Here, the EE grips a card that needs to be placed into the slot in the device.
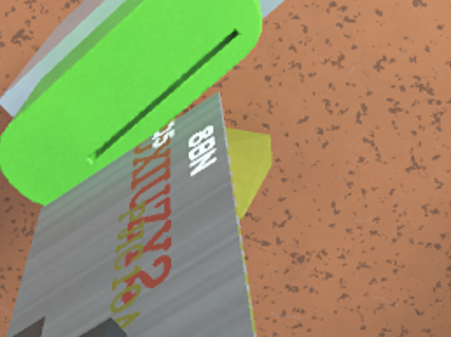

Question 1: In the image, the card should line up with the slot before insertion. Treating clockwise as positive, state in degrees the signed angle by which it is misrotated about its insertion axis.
+8°
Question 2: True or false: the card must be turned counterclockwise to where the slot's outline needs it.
True
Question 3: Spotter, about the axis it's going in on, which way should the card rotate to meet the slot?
Counterclockwise
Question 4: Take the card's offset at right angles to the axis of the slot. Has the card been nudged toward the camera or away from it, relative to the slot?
Away from it
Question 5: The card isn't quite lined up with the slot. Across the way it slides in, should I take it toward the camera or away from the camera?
toward
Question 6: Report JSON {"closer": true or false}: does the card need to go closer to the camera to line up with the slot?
{"closer": true}
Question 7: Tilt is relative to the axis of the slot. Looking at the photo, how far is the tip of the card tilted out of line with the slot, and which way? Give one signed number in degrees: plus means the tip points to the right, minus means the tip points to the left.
-5°
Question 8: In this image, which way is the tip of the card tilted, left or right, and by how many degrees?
Left, 5 degrees
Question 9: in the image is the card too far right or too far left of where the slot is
too far left
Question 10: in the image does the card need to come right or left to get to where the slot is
right
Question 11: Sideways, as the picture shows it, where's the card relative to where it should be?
Too far left
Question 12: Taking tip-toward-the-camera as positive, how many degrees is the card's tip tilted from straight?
3 degrees
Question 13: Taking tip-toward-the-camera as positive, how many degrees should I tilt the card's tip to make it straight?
-3 degrees
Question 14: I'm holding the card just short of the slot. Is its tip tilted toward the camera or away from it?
Toward the camera.
